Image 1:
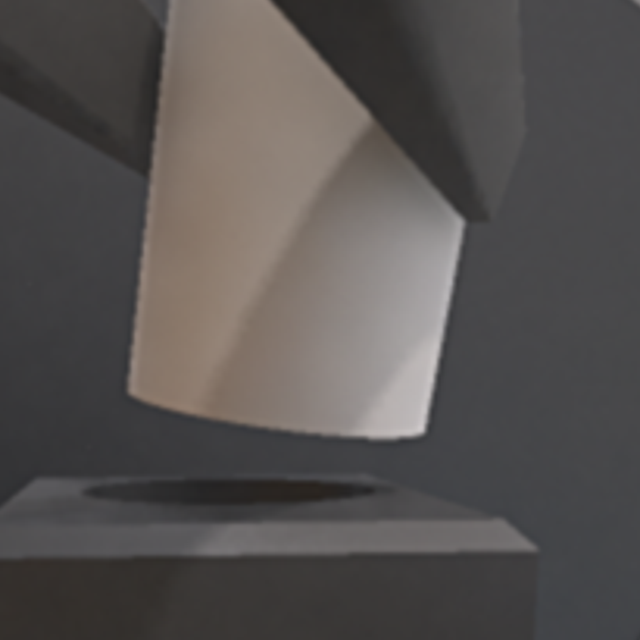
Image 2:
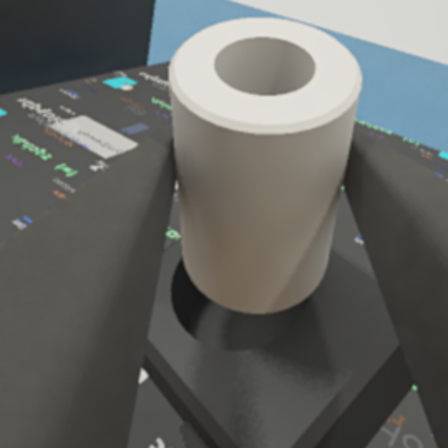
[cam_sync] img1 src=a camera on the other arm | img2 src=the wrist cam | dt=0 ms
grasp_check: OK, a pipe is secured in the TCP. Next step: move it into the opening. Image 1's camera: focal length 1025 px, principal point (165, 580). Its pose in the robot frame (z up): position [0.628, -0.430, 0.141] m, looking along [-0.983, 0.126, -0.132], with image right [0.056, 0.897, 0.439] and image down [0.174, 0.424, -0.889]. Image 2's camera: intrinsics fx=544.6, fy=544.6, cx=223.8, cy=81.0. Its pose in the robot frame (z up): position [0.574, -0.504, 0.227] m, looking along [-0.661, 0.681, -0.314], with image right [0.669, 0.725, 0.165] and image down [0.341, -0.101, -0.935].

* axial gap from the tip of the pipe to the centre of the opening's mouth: 9.8 mm
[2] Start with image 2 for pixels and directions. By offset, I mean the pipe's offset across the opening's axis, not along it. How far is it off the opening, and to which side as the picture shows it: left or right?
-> 5.7 mm to the right
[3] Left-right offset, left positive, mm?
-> -5.7 mm
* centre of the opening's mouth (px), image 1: (226, 489)
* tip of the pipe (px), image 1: (275, 407)
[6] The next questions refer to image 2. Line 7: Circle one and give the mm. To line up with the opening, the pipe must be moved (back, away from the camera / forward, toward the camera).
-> Forward, toward the camera, 1.5 mm
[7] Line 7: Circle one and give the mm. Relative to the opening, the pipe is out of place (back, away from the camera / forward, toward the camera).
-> Back, away from the camera, 1.5 mm
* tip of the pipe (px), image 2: (254, 245)
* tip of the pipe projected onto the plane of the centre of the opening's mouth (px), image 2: (260, 269)
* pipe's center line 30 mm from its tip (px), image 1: (315, 137)
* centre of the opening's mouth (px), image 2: (240, 280)
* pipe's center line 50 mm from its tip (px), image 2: (263, 82)
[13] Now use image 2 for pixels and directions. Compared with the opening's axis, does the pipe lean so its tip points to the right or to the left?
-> left
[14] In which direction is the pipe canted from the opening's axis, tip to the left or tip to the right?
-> left
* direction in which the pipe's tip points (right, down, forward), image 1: [-0.12, 0.95, 0.29]
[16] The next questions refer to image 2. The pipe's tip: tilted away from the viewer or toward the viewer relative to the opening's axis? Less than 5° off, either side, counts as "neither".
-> neither
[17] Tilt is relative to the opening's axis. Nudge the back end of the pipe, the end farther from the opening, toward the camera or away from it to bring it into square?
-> Away from it
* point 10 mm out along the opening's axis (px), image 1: (226, 406)
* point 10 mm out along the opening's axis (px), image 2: (233, 256)
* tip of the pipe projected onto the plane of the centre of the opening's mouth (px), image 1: (274, 490)
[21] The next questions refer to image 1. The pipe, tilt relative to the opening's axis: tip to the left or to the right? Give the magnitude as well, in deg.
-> left, 8°
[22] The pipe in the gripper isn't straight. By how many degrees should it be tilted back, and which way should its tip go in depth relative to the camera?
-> 6°, tip toward the camera
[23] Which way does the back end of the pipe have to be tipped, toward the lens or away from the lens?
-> Away from the lens
